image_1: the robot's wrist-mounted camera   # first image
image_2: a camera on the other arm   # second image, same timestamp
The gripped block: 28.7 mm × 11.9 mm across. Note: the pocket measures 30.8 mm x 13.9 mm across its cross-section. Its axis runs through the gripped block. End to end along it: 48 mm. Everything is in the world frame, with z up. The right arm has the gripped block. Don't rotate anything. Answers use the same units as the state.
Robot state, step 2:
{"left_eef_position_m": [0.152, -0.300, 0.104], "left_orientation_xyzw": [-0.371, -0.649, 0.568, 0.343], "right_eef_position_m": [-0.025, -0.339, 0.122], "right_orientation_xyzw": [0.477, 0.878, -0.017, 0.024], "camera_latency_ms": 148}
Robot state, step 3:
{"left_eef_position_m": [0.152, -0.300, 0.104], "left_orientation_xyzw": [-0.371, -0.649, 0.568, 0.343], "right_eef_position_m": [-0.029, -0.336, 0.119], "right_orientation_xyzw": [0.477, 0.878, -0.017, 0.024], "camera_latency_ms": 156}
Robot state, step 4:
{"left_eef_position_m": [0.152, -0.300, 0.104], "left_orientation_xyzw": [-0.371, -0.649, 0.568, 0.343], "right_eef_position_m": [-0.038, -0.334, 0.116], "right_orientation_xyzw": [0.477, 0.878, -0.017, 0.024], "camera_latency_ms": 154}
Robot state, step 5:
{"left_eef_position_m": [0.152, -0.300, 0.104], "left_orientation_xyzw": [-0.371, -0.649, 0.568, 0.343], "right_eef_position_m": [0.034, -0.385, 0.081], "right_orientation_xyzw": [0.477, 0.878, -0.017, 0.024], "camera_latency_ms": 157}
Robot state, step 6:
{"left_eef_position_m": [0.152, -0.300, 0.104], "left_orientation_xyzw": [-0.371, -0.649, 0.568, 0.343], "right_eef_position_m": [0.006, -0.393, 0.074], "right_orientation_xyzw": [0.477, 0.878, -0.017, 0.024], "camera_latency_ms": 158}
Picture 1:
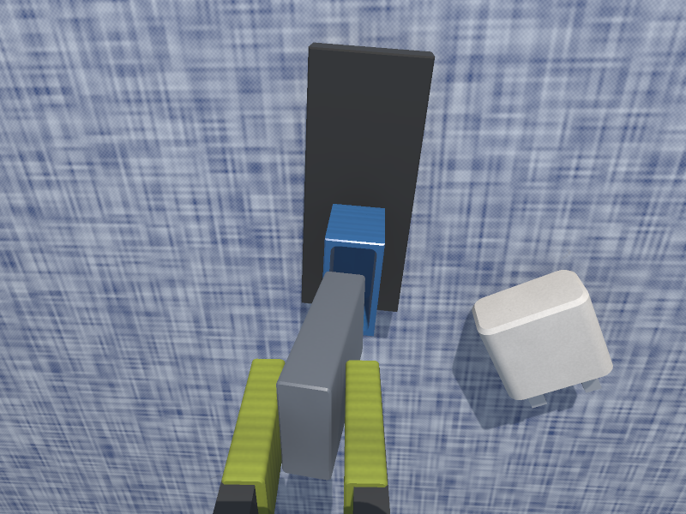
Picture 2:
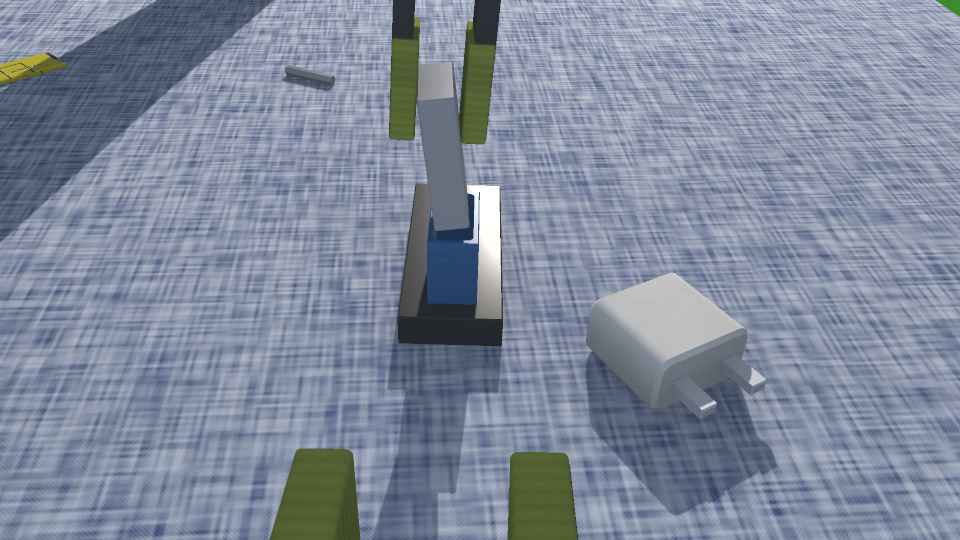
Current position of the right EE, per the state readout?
[0.006, -0.393, 0.074]

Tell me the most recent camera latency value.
158 ms
